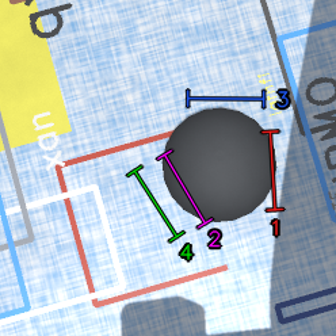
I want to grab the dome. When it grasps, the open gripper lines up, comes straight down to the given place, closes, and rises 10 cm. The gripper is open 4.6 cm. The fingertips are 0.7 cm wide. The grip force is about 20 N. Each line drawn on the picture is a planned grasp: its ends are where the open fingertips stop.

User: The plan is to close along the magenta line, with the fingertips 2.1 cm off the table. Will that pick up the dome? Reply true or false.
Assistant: false
